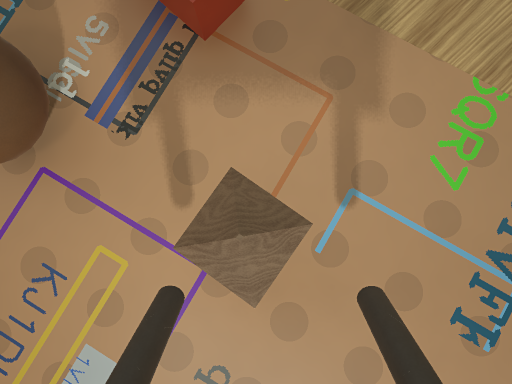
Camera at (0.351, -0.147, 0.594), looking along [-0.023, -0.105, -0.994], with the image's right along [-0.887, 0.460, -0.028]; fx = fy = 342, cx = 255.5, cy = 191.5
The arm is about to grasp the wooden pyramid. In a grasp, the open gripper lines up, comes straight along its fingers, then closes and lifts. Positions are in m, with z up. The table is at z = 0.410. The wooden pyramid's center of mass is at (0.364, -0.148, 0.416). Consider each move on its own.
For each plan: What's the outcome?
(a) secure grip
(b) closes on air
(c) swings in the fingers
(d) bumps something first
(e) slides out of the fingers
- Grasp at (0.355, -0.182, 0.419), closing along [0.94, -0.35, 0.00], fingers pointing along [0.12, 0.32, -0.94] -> b
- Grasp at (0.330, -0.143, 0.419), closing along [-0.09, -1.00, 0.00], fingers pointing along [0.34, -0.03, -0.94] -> b
